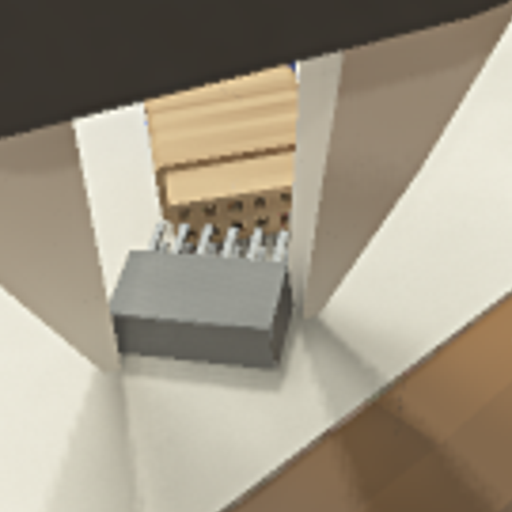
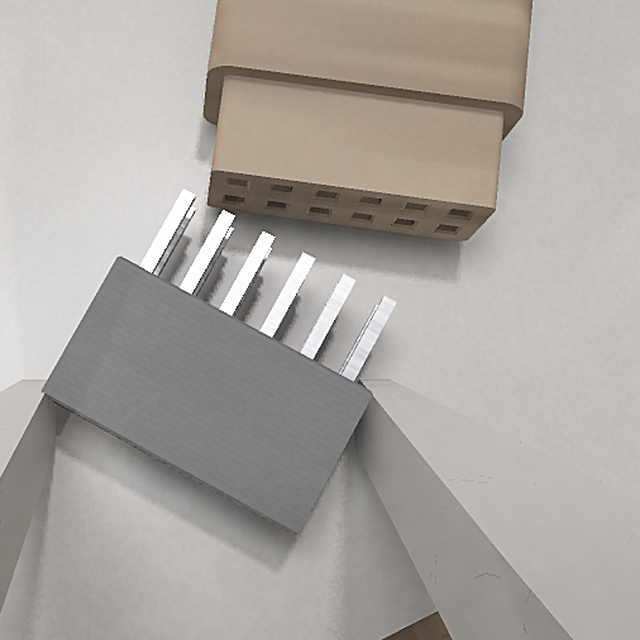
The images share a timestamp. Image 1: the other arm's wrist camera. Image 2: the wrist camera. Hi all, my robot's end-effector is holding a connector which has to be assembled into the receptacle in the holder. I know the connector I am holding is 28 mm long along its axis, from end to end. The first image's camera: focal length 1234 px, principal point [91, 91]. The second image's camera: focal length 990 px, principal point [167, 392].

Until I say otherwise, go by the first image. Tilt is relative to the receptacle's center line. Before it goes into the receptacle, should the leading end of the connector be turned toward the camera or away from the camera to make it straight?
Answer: away

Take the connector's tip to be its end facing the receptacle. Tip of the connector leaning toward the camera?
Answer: Yes

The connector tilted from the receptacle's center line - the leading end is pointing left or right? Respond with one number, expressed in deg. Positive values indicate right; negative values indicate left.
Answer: 21

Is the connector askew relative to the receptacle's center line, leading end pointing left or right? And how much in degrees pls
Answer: Right, 21°

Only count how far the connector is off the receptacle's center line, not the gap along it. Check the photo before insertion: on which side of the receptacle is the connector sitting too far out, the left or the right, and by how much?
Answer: The left, 6.0 mm

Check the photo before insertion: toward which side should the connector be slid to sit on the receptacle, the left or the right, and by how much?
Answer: The right, 6.0 mm

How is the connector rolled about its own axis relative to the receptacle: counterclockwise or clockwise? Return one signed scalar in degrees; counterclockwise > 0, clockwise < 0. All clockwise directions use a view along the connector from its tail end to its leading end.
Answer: 1
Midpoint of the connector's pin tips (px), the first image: [223, 238]
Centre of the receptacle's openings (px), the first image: [248, 215]
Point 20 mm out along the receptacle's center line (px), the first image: [264, 277]
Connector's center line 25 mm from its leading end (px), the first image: [193, 330]
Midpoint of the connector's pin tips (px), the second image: [286, 252]
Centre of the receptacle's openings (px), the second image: [344, 207]
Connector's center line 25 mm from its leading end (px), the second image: [181, 442]
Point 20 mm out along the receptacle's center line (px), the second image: [325, 375]
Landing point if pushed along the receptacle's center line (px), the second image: [293, 199]
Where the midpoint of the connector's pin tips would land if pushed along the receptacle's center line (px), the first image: [219, 219]

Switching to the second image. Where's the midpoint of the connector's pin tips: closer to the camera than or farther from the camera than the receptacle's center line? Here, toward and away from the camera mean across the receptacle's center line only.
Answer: Closer
